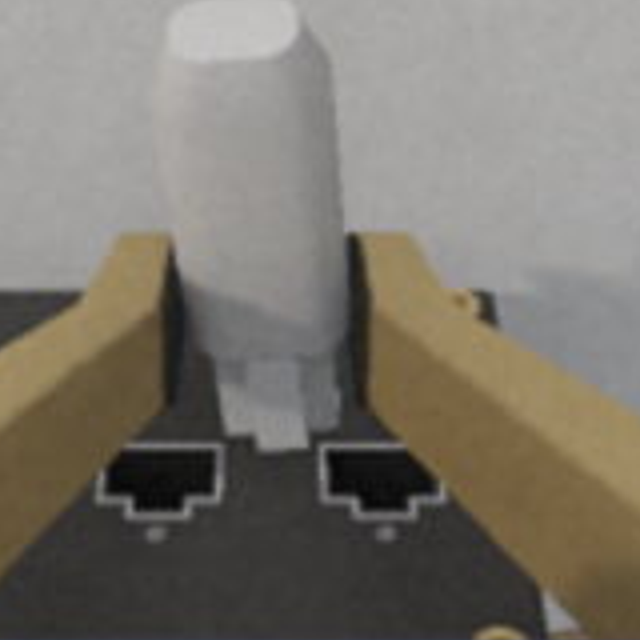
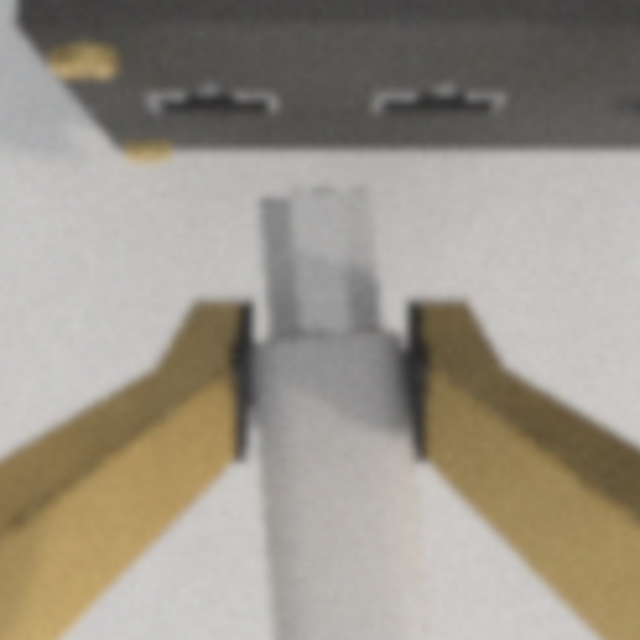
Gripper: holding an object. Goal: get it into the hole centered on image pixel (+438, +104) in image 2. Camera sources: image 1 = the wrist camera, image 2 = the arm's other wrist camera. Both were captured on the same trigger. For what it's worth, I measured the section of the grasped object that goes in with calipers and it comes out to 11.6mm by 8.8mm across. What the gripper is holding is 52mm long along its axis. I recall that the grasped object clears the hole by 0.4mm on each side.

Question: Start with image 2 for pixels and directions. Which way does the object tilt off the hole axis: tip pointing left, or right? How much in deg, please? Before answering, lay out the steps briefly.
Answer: Tip at [314, 201]
30 mm back along its center line: [339, 485]
If it were straight, that would be at [314, 486]
The difference has a component of 25.9 px right
At about 9.68 px/mm, that's 25.9 / 9.68 = 2.7 mm
Its back end leans asin(2.7 / 30) = 5° that way, so its tip points left
Answer: 5° left

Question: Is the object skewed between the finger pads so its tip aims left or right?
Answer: left

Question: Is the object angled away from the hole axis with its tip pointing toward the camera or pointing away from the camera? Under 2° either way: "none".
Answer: away

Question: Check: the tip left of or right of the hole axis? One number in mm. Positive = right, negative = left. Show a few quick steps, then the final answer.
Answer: Tip at [314, 201], hole at [438, 104]
Gap along the axis ≈ 10.6 mm
Pushed straight in, it lands at [314, 103]
Its miss has a component of 123.4 px left
Scale that way ≈ 9.35 px/mm
Offset = 123.4 / 9.35 = 13.2 mm
Answer: -13.2

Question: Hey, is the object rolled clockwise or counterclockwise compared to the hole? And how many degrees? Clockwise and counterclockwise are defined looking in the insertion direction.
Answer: 0°
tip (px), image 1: [282, 407]
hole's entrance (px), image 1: [160, 472]
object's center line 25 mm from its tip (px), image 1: [261, 246]
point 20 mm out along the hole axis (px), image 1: [152, 339]
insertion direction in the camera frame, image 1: [0.00, 0.79, 0.61]
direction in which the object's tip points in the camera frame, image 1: [0.09, 0.71, 0.70]
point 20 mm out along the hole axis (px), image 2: [439, 290]
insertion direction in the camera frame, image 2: [0.00, -0.99, 0.11]
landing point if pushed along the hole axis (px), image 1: [281, 475]

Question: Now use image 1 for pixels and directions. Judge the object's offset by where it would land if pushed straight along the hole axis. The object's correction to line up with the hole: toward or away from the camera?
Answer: Away

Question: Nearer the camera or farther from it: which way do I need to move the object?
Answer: Farther from it.
